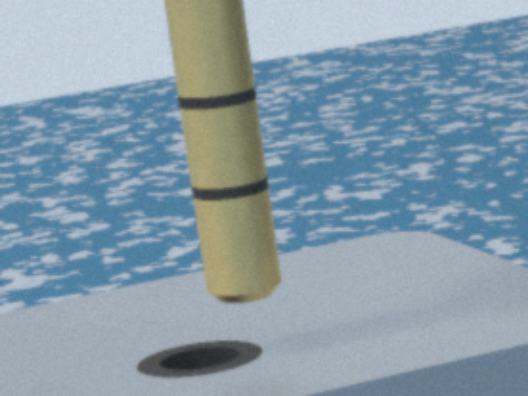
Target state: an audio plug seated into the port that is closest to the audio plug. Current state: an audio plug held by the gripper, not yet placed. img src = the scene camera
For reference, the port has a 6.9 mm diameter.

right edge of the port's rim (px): (239, 353)
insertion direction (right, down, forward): [0.11, 0.94, 0.33]
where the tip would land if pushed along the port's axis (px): (253, 353)
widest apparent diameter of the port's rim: 81 px
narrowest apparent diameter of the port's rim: 20 px
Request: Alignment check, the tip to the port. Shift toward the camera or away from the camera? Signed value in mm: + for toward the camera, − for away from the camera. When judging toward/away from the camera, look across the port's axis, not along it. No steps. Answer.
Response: -0.7
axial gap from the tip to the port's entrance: 5.0 mm
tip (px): (245, 296)
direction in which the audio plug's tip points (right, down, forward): [0.11, 0.94, 0.33]
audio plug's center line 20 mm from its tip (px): (212, 59)
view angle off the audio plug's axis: 77 deg
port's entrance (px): (199, 358)
